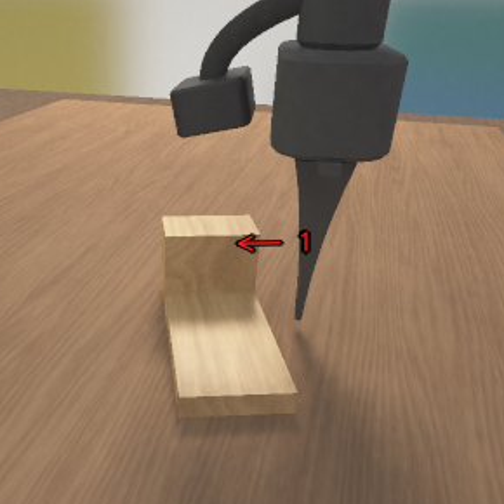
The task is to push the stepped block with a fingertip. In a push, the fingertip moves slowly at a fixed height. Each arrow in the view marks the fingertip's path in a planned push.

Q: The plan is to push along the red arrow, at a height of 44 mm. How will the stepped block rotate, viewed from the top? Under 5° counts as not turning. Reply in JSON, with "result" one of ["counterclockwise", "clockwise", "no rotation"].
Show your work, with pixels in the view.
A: The push goes from [280, 242] to [238, 243].
In the view, it goes mostly left.
The center of mass is at [213, 295]. Projected to the push's height, it's at [215, 258].
The push's line passes above the center of mass.
Pushing left, above the center of mass, turns it counterclockwise.
Answer: {"result": "counterclockwise"}
